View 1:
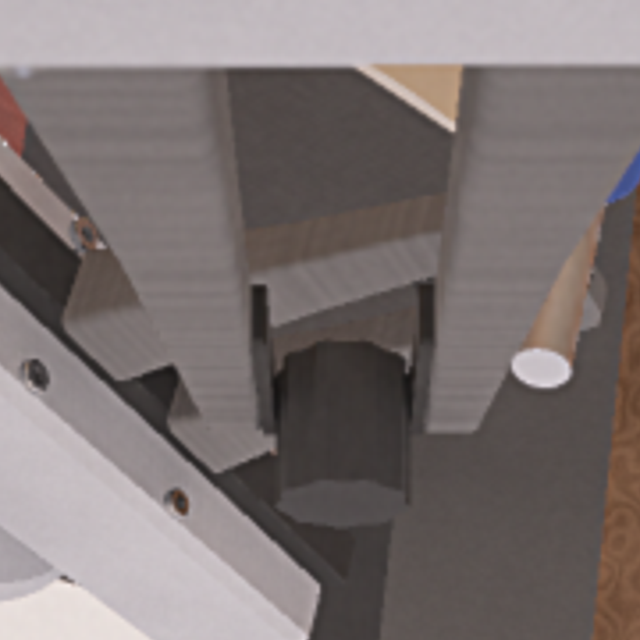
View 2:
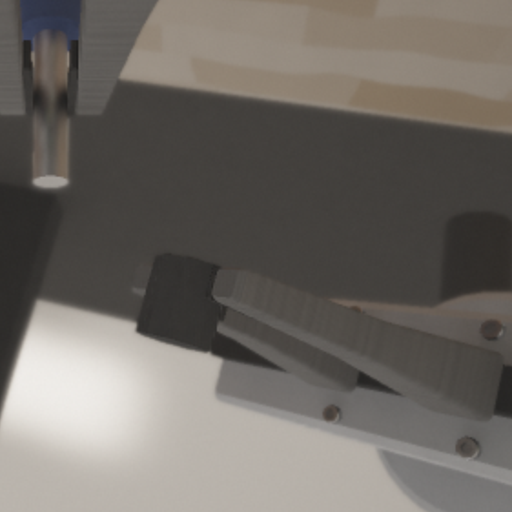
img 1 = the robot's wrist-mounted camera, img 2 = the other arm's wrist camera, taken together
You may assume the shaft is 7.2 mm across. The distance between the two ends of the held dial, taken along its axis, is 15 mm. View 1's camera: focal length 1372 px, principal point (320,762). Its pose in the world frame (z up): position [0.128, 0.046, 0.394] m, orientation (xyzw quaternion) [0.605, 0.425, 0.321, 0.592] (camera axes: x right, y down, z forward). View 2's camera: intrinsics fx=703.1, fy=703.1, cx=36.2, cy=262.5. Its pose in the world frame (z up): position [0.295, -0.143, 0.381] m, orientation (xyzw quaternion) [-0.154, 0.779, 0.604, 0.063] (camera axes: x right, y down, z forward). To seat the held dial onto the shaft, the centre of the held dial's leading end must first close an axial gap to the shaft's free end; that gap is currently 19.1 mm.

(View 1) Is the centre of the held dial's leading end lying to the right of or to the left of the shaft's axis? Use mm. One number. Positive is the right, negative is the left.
-22.1
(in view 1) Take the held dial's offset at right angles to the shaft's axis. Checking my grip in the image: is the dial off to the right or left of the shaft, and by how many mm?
Left, 22.1 mm
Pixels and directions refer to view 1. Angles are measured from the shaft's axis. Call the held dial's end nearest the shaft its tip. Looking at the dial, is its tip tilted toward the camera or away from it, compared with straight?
toward
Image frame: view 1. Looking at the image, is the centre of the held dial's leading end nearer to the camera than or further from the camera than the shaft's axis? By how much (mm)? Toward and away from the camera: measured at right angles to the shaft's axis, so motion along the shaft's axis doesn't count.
nearer, 17.0 mm
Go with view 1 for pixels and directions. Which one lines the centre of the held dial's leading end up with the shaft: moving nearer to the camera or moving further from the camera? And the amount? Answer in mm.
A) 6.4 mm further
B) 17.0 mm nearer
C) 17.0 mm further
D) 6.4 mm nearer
C
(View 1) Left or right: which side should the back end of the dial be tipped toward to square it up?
Left
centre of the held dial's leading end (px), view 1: (343,369)
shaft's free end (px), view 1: (541,368)
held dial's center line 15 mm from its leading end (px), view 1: (342,501)
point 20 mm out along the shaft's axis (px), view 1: (511,505)
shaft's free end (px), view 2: (50,182)
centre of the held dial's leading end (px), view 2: (192,264)
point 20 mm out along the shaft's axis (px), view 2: (50,277)
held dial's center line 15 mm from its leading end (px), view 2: (172,341)
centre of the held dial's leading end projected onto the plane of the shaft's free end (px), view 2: (188,169)
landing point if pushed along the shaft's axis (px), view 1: (381,231)
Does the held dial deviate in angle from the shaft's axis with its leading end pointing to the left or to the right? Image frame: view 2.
right
